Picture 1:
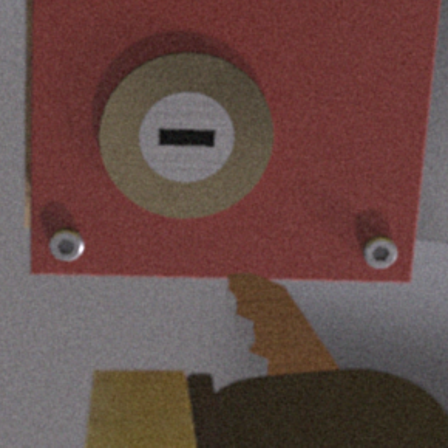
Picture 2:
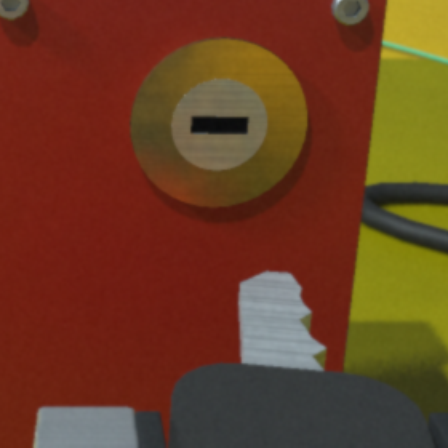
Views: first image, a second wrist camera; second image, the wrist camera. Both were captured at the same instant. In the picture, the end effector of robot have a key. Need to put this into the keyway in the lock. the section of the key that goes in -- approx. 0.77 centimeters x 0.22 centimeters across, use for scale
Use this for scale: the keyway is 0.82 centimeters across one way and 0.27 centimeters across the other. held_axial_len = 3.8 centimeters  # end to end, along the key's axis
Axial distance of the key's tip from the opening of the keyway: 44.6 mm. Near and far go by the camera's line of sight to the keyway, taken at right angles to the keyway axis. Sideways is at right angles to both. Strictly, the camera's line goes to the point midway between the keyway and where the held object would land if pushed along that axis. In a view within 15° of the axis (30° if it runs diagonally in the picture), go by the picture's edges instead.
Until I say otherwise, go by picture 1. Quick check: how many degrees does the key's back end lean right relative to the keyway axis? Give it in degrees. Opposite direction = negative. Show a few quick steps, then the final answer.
Tip at (237, 282)
20 mm back along its center line: (306, 399)
If it were straight, that would be at (263, 398)
The difference has a component of 42.3 px right
At about 11.96 px/mm, that's 42.3 / 11.96 = 3.5 mm
Its back end leans asin(3.5 / 20) = 10° that way, so its tip points left
=> 10
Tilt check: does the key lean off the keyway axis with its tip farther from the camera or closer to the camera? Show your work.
Tip at (237, 282)
20 mm back along its center line: (306, 399)
If it were straight, that would be at (263, 398)
The difference has a component of 11.9 px farther from the camera
At about 10.54 px/mm, that's 11.9 / 10.54 = 1.1 mm
Its back end leans asin(1.1 / 20) = 3° that way, so its tip points closer to the camera
=> Closer
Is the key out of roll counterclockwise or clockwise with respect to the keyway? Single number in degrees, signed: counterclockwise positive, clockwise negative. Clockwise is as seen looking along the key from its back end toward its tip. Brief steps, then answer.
Across its tip, its midline runs from (227, 283) to (248, 282)
Matched to the keyway, that would run from (227, 283) to (248, 282)
So it's rolled about 0°
=> 0
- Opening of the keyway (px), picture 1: (186, 137)
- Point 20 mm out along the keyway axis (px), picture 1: (195, 192)
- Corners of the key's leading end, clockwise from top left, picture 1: (227, 274), (249, 272), (248, 291), (226, 293)
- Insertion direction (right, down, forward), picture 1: [-0.01, -0.24, 0.97]
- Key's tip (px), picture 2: (277, 282)
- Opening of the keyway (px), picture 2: (219, 125)
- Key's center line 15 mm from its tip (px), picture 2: (287, 362)
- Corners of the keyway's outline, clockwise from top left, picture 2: (191, 116), (248, 116), (247, 134), (190, 133)
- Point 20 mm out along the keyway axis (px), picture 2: (250, 180)
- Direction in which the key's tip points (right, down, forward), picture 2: [0.12, -0.26, 0.96]
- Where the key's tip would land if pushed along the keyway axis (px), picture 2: (200, 129)
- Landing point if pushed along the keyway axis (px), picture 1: (204, 134)
